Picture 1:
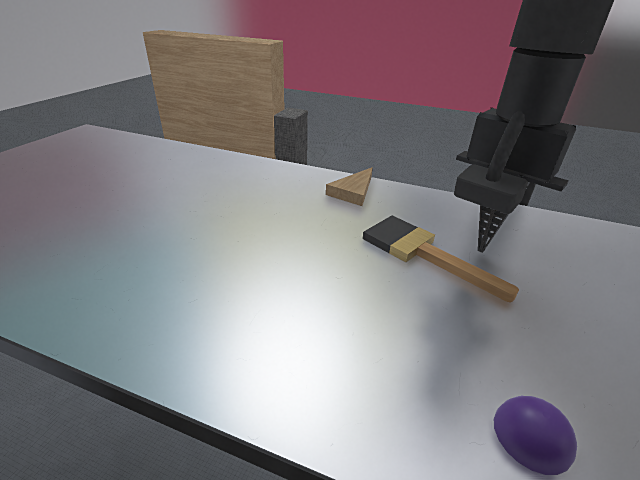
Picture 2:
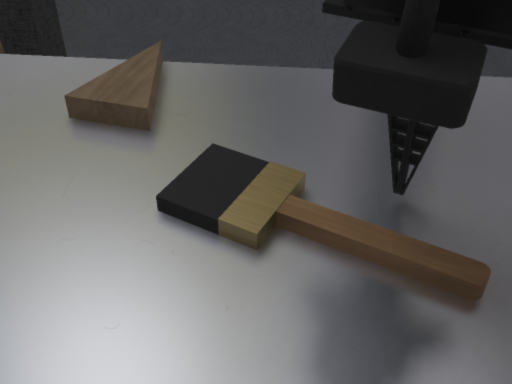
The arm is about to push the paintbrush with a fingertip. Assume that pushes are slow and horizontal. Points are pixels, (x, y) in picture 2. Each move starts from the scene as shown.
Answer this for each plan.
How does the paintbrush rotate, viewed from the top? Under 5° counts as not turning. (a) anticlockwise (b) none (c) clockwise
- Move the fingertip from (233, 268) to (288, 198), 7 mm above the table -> b
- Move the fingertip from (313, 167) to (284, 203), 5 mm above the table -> b
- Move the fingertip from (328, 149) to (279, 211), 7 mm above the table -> b
